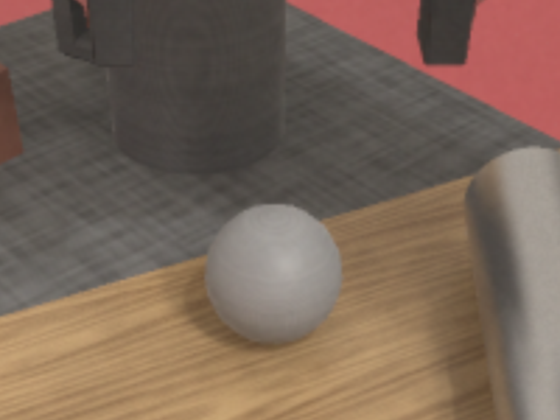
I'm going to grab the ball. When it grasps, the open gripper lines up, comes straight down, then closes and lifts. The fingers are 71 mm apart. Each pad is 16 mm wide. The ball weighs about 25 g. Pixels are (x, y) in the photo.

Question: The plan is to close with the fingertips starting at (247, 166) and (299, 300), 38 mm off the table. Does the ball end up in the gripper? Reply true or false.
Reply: false
